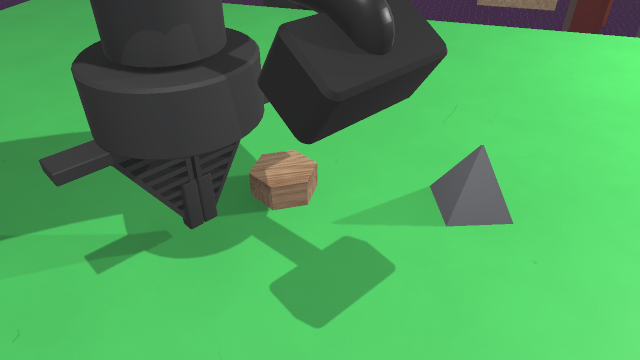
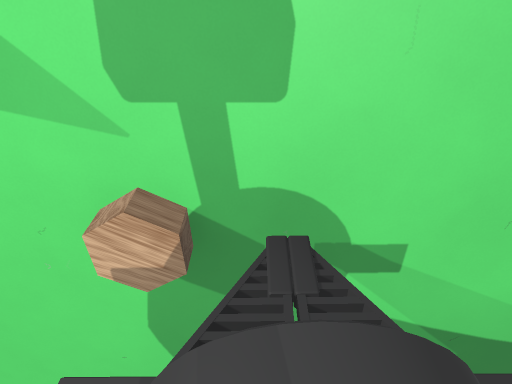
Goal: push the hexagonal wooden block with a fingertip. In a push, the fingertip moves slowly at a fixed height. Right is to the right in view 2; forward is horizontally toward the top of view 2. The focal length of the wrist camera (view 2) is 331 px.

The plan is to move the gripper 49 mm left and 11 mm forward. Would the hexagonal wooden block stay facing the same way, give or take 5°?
No.
